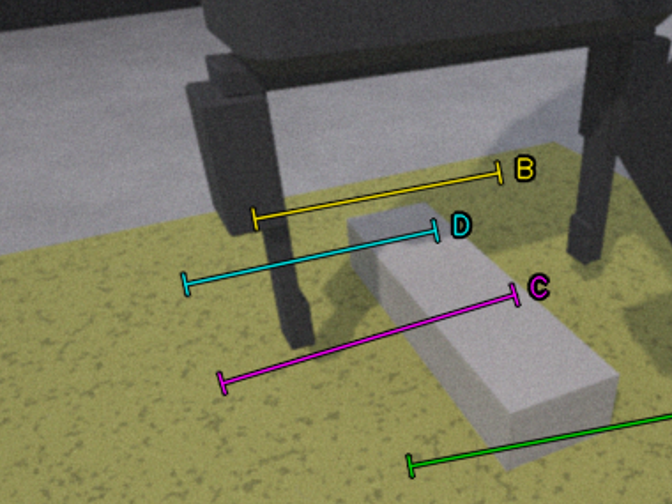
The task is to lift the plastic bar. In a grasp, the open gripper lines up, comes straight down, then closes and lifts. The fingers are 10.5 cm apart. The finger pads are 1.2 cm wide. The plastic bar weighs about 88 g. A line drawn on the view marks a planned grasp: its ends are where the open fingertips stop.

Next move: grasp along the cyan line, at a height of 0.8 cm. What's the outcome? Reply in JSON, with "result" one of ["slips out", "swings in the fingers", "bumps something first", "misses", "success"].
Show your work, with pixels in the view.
Open fingertips: [185, 284] and [435, 230]
Way in: clear.
The fingers overlap it by 1.4 cm from their tips.
They meet a corner or a slope.
That's too steep for friction to hold.
Answer: {"result": "slips out"}
